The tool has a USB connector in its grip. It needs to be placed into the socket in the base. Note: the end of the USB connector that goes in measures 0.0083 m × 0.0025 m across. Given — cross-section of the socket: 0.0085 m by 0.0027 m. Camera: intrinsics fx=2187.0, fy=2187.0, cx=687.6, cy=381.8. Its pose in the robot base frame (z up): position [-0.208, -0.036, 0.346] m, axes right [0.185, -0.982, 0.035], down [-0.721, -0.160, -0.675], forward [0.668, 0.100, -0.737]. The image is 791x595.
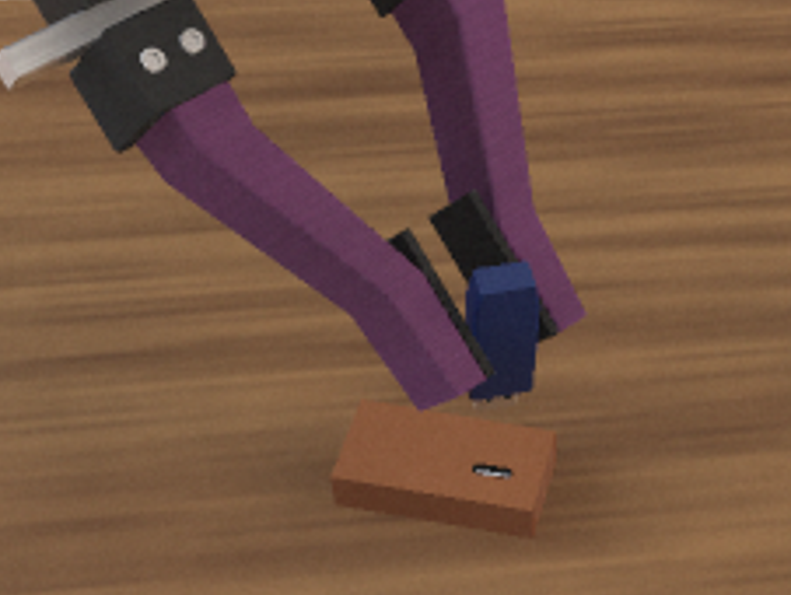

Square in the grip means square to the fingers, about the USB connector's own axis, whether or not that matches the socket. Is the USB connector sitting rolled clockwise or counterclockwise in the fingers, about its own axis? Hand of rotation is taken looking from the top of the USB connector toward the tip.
Clockwise
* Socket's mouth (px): (492, 470)
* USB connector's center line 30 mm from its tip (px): (502, 305)
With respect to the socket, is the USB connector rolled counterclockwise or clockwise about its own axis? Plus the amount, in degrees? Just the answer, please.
Counterclockwise, 28 deg
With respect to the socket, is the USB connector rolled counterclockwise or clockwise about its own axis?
Counterclockwise
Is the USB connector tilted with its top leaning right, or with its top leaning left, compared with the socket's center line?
Right
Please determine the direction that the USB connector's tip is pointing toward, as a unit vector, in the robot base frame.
[0.07, 0.09, -0.99]
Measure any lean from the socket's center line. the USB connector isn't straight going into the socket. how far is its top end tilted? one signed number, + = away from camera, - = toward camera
-5°
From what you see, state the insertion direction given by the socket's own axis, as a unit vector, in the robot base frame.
[0.00, 0.00, -1.00]
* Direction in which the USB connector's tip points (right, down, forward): [-0.11, 0.61, 0.79]
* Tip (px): (495, 404)
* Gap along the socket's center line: 20.5 mm
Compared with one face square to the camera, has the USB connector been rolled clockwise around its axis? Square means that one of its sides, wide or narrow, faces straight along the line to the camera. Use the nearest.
No
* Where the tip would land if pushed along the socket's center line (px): (499, 472)
